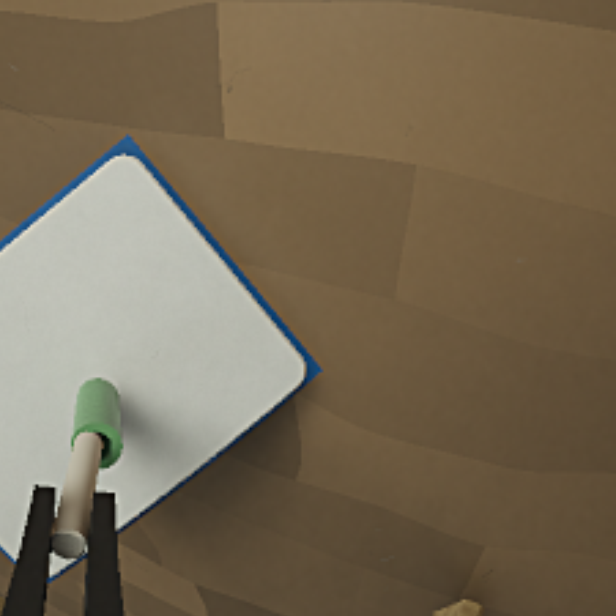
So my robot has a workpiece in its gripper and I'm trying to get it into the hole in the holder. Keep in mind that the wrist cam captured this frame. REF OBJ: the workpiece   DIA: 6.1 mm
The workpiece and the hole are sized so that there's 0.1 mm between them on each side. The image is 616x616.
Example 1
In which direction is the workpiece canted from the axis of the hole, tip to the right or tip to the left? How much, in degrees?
3° right
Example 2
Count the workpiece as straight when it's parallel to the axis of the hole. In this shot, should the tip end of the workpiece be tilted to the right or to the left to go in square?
It should be tilted to the left.
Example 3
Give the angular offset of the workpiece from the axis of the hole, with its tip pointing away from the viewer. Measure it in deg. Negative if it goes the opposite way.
-5
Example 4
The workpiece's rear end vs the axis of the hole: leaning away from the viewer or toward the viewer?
Away
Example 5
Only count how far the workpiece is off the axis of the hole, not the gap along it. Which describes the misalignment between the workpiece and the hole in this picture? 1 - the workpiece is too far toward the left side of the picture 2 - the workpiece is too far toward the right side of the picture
1
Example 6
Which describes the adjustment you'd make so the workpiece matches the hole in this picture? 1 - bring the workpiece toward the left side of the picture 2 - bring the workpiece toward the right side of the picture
2
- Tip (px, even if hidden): [88, 443]
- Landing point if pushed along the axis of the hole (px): [88, 441]
